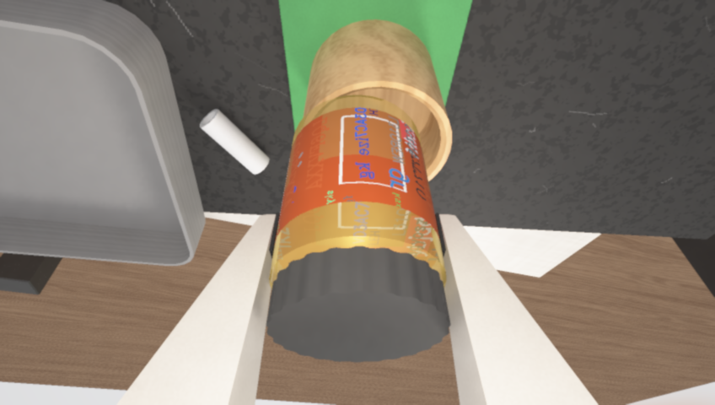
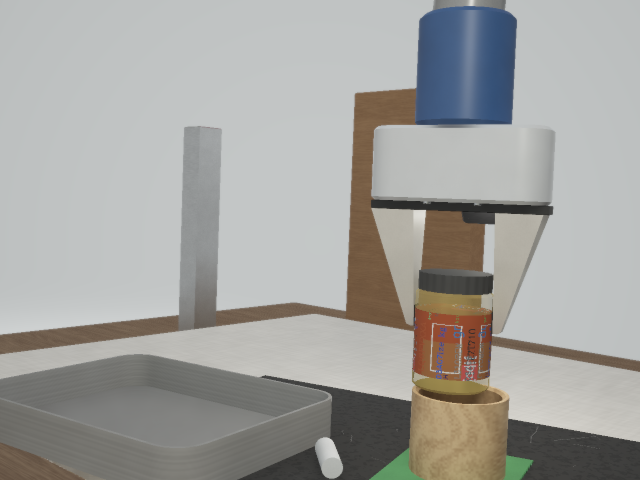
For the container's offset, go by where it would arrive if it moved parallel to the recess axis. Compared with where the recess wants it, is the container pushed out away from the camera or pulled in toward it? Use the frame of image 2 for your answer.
Pushed out
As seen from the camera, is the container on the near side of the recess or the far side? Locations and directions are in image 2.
far
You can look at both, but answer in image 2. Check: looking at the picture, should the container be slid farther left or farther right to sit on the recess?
Farther right
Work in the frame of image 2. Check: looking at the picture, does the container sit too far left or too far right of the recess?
Too far left
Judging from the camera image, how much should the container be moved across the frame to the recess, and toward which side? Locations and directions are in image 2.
7.0 mm toward the right
